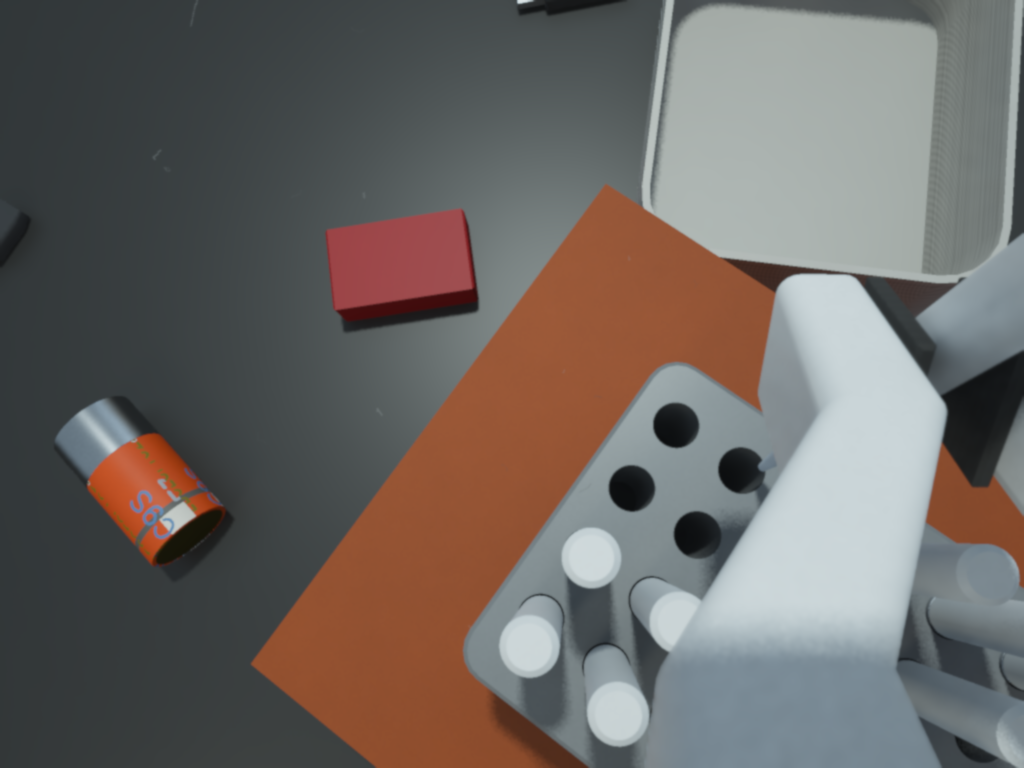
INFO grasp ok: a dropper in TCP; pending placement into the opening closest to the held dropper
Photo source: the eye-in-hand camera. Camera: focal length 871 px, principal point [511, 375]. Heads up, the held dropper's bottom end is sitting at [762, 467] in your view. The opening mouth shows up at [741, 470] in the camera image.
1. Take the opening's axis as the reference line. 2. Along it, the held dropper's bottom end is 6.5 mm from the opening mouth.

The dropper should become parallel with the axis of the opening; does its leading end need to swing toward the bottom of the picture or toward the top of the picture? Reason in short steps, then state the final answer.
Leading end at [762, 467]
50 mm back along its center line: [871, 395]
If it were straight, that would be at [848, 434]
The difference has a component of 40.0 px toward the top of the picture
At about 7.98 px/mm, that's 40.0 / 7.98 = 5.0 mm
Its back end leans asin(5.0 / 50) = 6° that way, so its leading end points toward the bottom of the picture
Answer: up
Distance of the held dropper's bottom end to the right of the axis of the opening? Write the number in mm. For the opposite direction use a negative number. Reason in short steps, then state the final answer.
Leading end at [762, 467], opening at [741, 470]
Gap along the axis ≈ 6.5 mm
Pushed straight in, it lands at [755, 469]
Its miss has a component of 13.9 px right
Scale that way ≈ 5.42 px/mm
Offset = 13.9 / 5.42 = 2.6 mm
Answer: 2.6
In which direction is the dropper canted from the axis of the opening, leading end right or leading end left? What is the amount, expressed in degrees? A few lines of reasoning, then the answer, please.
Leading end at [762, 467]
50 mm back along its center line: [871, 395]
If it were straight, that would be at [848, 434]
The difference has a component of 26.3 px right
At about 8.23 px/mm, that's 26.3 / 8.23 = 3.2 mm
Its back end leans asin(3.2 / 50) = 4° that way, so its leading end points left
Answer: left, 4 degrees
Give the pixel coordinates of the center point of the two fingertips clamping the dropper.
[900, 344]
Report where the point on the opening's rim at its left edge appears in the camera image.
[717, 470]
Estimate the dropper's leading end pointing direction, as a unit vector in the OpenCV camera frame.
[0.01, 0.28, 0.96]
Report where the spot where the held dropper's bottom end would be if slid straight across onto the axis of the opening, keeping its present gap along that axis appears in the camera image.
[748, 467]
